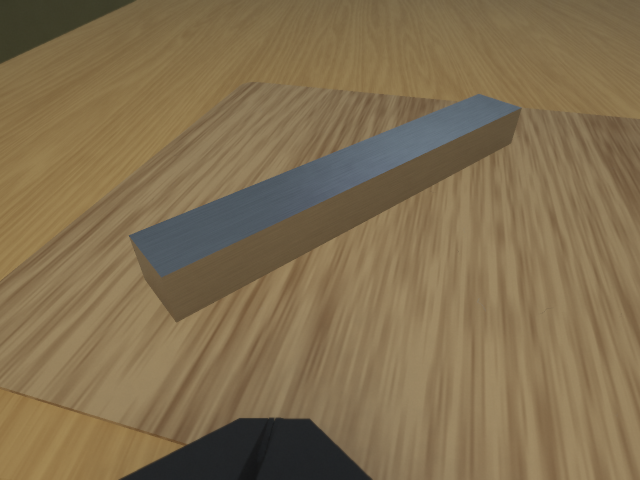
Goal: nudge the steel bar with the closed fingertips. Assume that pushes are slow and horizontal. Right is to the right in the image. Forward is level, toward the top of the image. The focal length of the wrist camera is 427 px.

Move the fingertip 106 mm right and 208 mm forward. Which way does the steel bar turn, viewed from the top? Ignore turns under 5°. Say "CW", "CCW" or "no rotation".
CCW

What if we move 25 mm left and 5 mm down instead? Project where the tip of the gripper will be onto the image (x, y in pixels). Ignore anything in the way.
[188, 445]

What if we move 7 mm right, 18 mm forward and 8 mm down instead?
[303, 394]

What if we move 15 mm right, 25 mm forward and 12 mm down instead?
[326, 382]
